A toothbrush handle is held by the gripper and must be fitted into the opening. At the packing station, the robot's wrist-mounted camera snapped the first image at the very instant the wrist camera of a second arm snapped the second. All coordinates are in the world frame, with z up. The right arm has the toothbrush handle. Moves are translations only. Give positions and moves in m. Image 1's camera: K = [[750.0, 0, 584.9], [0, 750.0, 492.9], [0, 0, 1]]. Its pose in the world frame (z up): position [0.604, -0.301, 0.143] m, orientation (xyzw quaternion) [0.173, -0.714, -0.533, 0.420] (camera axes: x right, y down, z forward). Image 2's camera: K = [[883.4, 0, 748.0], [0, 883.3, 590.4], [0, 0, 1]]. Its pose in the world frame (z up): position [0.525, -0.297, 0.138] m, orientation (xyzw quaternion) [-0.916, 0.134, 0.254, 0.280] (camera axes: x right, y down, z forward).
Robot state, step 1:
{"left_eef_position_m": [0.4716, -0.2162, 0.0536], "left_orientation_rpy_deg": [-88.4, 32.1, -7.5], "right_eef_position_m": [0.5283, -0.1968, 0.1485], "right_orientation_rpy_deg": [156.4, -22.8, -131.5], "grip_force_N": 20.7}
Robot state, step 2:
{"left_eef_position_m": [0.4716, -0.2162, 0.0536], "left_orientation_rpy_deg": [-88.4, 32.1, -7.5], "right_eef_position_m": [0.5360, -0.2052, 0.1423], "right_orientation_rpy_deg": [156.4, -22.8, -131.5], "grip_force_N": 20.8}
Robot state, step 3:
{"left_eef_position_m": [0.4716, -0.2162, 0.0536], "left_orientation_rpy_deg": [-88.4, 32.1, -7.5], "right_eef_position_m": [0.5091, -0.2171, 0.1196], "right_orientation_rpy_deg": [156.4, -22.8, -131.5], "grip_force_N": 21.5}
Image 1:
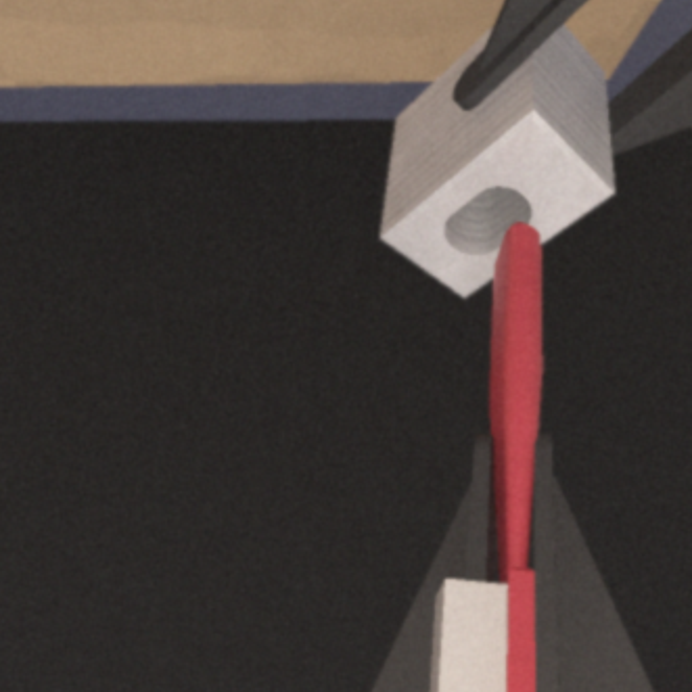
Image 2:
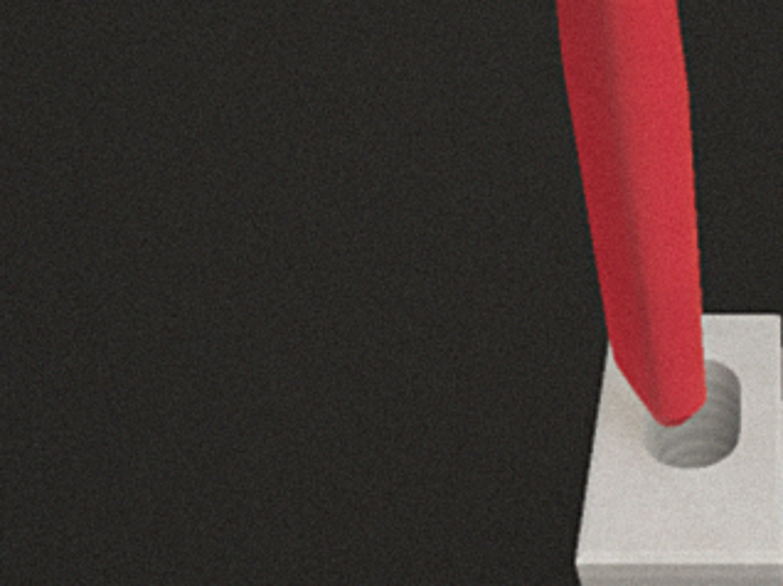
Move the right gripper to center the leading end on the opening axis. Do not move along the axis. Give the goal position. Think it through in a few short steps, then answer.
Now at [0.5091, -0.2171, 0.1196]
Move by [0.0030, 0.0053, -0.0019]
x: 0.5091 + 0.0030 = 0.5121
y: -0.2171 + 0.0053 = -0.2118
z: 0.1196 - 0.0019 = 0.1177
=> [0.5121, -0.2118, 0.1177]
